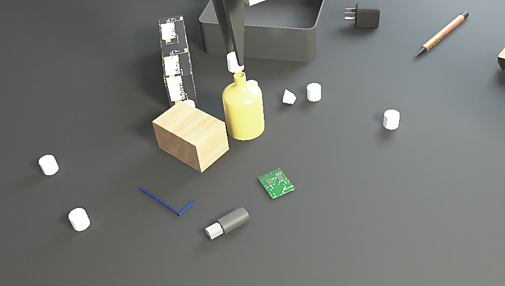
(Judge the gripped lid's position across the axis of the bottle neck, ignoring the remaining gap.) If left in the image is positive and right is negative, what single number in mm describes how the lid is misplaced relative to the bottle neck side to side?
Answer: +3 mm
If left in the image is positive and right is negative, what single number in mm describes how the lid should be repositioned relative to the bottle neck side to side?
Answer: -3 mm
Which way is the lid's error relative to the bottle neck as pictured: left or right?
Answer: Left
